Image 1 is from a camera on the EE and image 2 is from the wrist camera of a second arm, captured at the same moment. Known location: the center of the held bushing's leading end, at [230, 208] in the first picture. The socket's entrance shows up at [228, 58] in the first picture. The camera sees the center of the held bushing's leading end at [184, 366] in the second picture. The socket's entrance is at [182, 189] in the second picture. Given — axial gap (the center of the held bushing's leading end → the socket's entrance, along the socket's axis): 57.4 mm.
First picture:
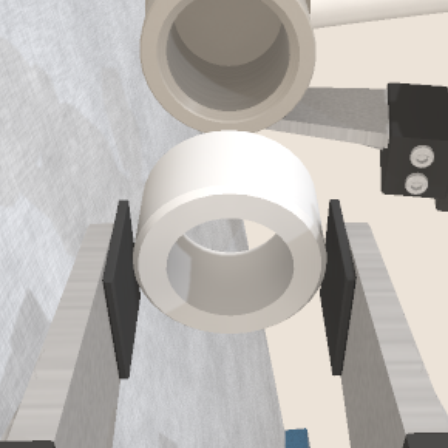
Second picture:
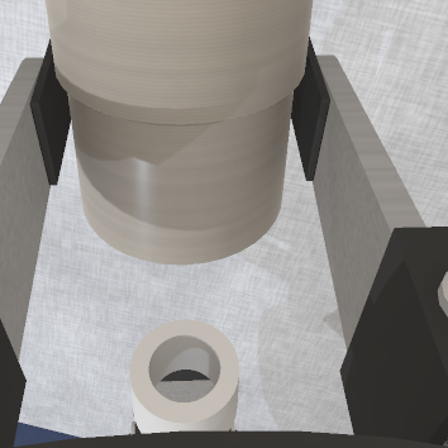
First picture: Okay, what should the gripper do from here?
It's lined up and straight, so slide it straight in.
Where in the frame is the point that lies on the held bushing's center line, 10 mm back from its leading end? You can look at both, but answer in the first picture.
[230, 247]
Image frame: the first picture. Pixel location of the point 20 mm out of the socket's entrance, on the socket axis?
[228, 99]
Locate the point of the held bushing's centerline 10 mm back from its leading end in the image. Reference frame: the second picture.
[185, 390]
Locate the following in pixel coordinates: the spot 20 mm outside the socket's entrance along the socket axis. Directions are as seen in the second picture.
[183, 260]
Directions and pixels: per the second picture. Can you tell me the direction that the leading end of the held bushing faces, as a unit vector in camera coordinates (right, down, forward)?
[0.01, -0.86, -0.50]
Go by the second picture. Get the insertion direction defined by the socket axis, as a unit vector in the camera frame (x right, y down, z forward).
[0.01, -0.86, -0.50]
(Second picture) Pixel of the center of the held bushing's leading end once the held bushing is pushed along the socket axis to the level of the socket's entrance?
[182, 189]
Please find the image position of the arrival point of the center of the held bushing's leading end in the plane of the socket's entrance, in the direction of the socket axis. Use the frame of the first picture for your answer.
[229, 58]
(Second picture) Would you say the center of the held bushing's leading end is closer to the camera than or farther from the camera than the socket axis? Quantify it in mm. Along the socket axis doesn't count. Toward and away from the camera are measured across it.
Closer, 0.1 mm
